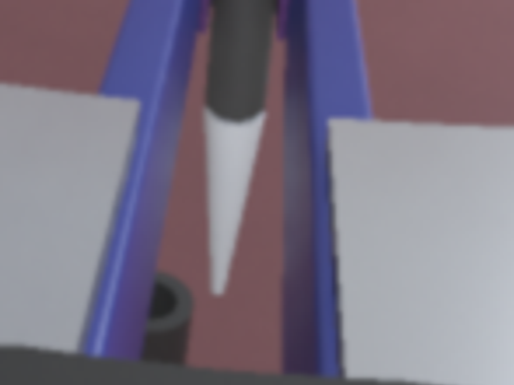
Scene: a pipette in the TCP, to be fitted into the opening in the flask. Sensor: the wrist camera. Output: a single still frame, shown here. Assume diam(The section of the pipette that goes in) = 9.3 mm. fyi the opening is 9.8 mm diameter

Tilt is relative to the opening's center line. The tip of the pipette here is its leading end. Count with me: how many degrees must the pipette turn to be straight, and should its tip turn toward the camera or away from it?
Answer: 5 degrees, away from the camera.
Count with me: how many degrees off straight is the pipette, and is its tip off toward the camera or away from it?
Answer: 5 degrees, toward the camera.
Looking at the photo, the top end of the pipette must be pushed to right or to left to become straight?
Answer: right
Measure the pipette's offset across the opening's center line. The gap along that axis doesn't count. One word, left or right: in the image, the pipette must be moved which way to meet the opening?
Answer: left
